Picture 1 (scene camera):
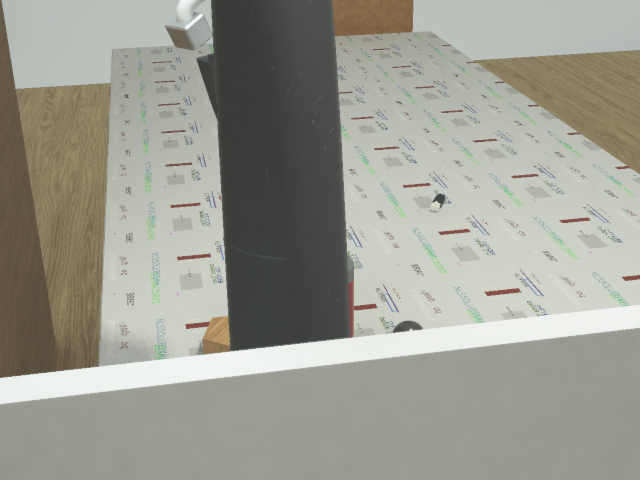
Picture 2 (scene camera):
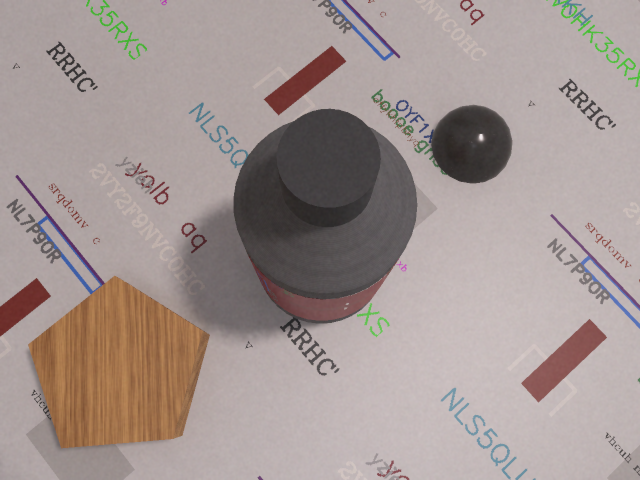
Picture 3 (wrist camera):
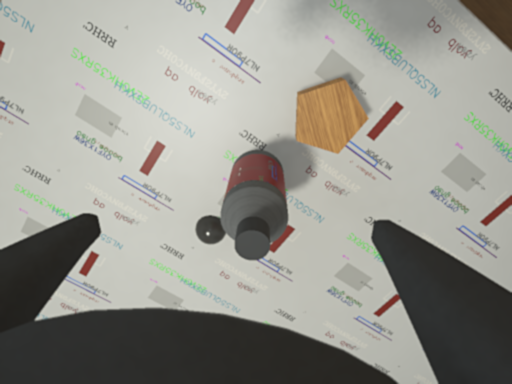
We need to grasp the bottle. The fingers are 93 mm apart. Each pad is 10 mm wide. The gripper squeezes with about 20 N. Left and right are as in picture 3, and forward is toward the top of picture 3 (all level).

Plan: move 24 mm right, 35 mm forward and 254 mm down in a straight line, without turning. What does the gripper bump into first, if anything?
Nothing
